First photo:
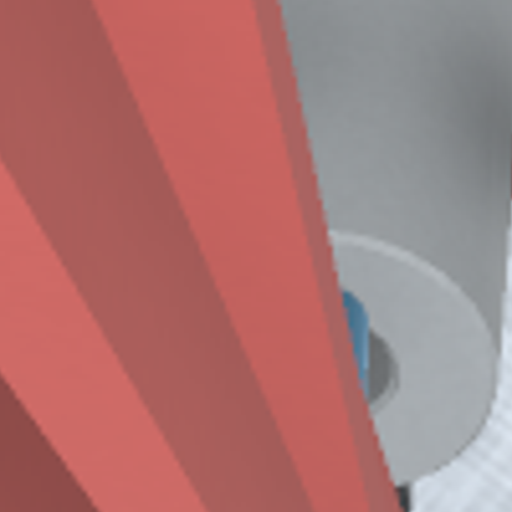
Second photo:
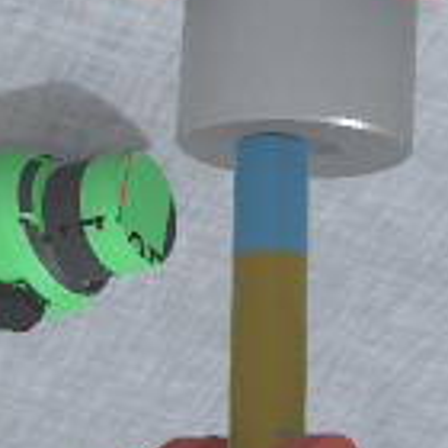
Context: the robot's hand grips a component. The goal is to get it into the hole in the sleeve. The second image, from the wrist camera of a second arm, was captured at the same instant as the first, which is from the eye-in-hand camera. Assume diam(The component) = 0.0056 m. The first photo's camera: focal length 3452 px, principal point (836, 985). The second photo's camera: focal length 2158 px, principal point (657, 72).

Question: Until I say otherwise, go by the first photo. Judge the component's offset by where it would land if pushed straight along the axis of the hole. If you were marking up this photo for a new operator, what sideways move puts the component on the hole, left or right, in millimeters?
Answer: Right, 1.0 mm
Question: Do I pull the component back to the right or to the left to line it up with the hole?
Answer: right
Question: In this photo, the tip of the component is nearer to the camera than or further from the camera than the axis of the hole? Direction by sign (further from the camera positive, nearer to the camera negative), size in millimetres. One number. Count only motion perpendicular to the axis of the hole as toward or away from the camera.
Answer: -3.6
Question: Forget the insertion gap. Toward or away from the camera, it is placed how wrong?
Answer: Too much toward the camera
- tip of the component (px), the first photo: (317, 319)
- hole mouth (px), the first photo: (329, 371)
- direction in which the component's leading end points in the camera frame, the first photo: [-0.05, -0.76, 0.64]
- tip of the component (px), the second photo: (272, 141)
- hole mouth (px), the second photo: (294, 150)
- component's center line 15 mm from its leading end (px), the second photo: (268, 336)
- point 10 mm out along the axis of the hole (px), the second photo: (288, 277)
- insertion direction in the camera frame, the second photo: [0.00, -0.96, 0.30]
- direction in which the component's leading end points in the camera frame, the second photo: [-0.04, -0.95, 0.31]
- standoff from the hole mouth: 0.2 mm
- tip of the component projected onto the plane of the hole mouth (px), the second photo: (272, 138)
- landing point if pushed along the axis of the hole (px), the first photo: (317, 316)
